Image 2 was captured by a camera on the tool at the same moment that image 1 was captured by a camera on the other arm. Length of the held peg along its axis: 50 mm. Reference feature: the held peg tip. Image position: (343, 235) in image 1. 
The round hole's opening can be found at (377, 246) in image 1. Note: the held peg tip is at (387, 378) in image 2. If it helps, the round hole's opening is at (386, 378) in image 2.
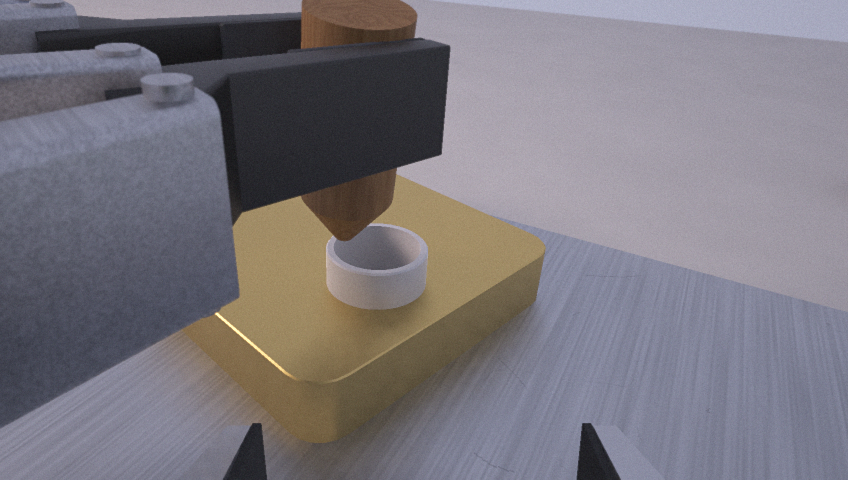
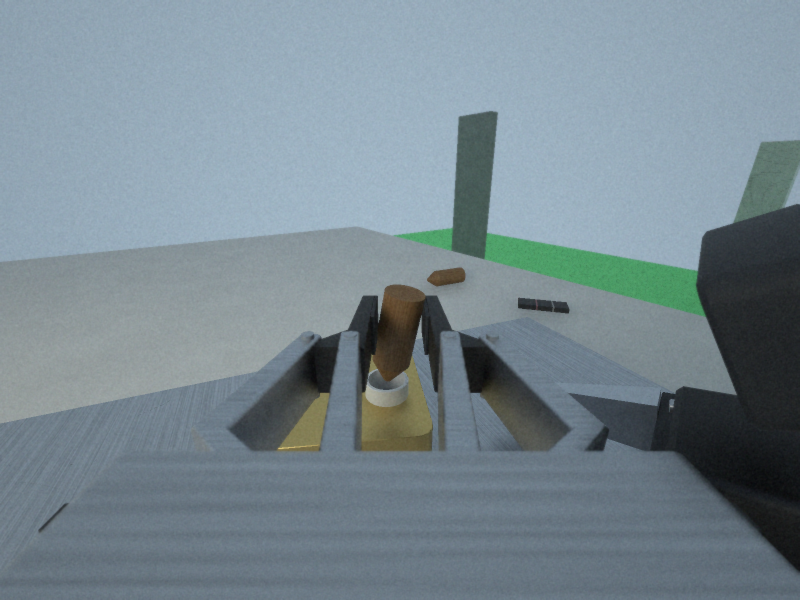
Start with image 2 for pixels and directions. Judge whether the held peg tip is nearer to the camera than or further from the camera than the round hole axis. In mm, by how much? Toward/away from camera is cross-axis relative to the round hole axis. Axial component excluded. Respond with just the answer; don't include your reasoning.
nearer, 10.0 mm

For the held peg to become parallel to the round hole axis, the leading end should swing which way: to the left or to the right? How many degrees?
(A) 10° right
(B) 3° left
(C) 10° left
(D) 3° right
A

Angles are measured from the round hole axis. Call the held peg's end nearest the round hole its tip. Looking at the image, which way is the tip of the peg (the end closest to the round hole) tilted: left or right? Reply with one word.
left

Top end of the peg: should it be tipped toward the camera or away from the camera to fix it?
away

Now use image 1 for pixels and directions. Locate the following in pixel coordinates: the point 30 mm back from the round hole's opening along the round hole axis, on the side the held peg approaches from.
(380, 125)

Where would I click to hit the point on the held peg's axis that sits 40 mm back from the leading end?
(356, 62)

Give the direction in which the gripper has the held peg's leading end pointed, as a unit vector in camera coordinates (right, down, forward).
[-0.14, 0.77, 0.63]

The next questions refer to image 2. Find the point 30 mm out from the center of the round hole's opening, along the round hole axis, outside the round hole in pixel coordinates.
(385, 330)

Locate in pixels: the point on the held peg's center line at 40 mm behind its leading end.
(401, 311)

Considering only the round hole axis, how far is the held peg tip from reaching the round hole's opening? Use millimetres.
6.7 mm

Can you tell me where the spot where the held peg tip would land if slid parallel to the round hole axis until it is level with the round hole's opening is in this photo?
(387, 389)

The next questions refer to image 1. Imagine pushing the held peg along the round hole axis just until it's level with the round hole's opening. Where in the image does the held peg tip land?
(344, 260)
